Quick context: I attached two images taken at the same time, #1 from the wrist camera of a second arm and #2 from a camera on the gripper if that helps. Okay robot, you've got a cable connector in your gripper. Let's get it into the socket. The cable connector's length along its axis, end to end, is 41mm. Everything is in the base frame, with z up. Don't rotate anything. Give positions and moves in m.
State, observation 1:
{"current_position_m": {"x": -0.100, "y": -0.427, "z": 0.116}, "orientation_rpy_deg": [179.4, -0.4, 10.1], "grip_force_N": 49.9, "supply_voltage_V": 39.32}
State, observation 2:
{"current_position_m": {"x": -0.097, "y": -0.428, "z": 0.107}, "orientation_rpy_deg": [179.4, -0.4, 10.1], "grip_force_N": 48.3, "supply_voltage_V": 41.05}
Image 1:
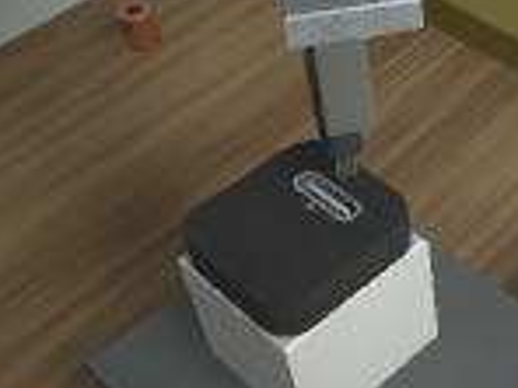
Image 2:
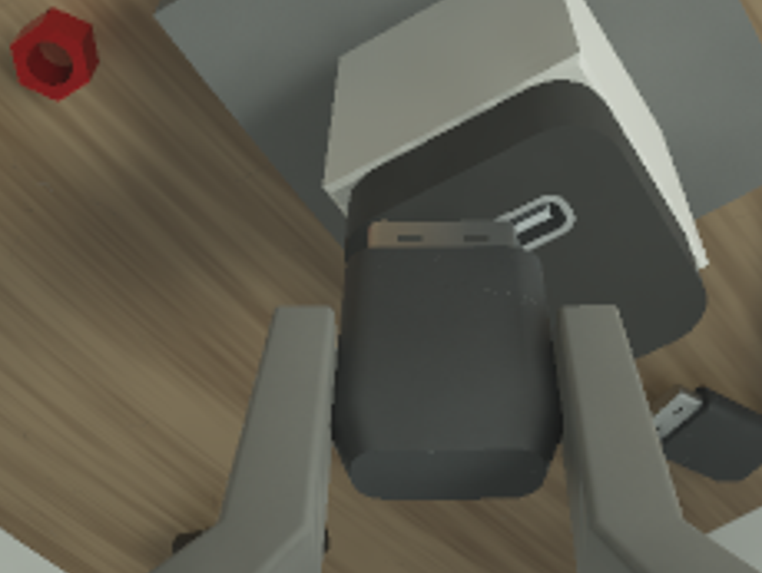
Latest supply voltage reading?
41.05 V
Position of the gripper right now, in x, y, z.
{"x": -0.097, "y": -0.428, "z": 0.107}
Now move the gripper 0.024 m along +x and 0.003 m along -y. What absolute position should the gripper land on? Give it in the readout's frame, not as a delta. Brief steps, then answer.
Now at {"x": -0.097, "y": -0.428, "z": 0.107}
Move by {"x": 0.024, "y": -0.003, "z": 0.000}
x: -0.097 + 0.024 = -0.073
y: -0.428 - 0.003 = -0.431
z: 0.107 + 0.000 = 0.107
Answer: {"x": -0.073, "y": -0.431, "z": 0.107}
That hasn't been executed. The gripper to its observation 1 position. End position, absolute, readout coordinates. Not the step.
{"x": -0.100, "y": -0.427, "z": 0.116}
